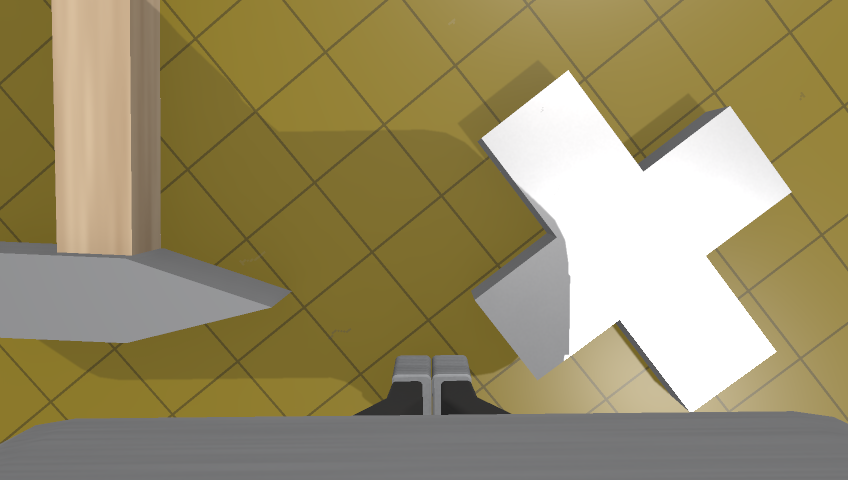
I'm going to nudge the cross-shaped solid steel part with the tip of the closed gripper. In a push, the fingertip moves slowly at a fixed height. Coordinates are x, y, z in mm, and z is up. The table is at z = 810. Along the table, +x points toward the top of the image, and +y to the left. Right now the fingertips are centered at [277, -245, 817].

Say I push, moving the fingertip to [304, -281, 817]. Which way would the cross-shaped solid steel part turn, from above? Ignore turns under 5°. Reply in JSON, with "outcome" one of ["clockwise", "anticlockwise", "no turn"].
{"outcome": "no turn"}

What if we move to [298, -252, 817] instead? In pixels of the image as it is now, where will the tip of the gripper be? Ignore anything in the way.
[457, 319]
